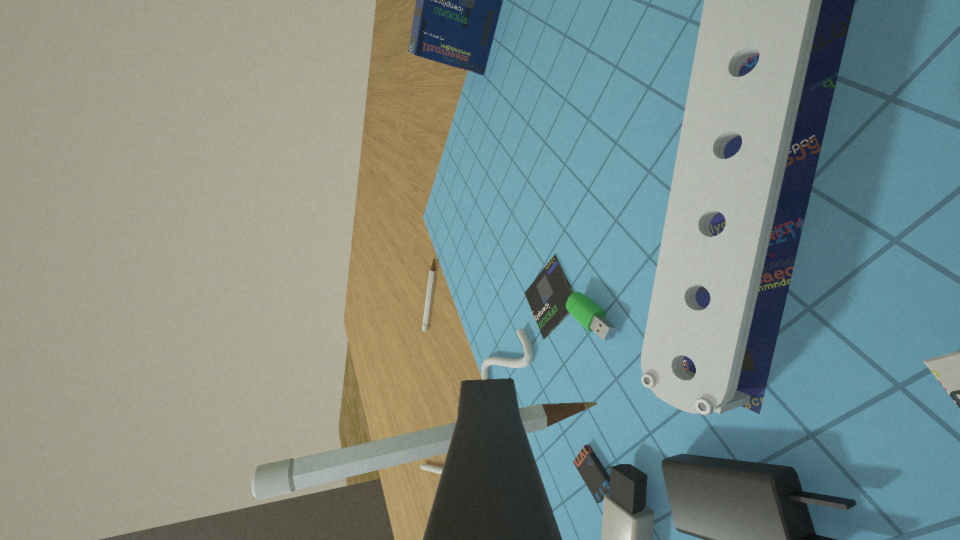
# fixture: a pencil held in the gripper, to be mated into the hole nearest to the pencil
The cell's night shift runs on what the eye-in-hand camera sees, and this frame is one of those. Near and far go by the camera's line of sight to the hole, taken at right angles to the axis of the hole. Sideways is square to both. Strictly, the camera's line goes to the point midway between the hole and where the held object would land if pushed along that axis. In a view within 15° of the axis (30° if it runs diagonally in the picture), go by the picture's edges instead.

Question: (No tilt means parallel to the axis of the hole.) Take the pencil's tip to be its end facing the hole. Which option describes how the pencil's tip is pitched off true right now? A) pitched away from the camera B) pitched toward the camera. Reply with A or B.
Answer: B
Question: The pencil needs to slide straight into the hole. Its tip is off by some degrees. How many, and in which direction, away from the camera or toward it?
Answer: 20 degrees, toward the camera.
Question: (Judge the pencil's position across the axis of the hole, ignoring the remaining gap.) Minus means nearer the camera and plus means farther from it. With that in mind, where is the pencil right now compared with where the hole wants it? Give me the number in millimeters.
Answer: +4.2 mm
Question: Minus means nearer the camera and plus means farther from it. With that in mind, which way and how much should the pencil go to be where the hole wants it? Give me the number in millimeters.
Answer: -4.2 mm
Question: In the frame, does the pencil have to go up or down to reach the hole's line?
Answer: It has to go up in the frame.
